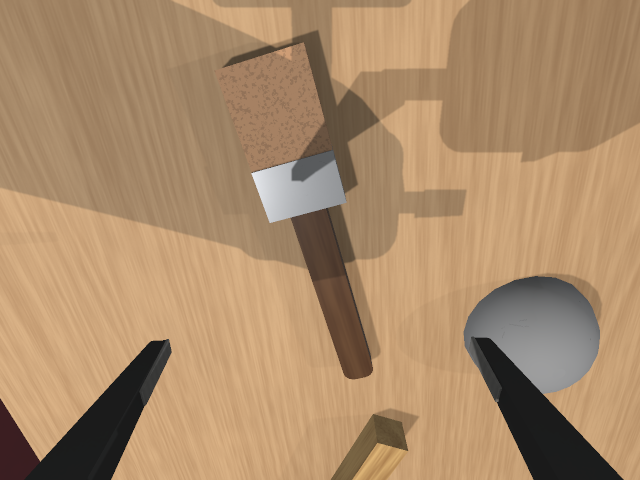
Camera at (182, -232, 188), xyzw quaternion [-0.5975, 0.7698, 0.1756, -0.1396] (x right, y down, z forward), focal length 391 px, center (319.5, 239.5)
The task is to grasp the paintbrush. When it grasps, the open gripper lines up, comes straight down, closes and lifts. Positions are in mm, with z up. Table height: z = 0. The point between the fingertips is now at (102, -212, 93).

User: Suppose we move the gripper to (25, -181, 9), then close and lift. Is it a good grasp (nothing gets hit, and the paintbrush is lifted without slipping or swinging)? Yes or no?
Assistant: Yes

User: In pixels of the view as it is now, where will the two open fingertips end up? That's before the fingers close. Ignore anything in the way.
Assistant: (222, 356) and (378, 355)

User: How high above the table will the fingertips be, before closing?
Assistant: 9 mm
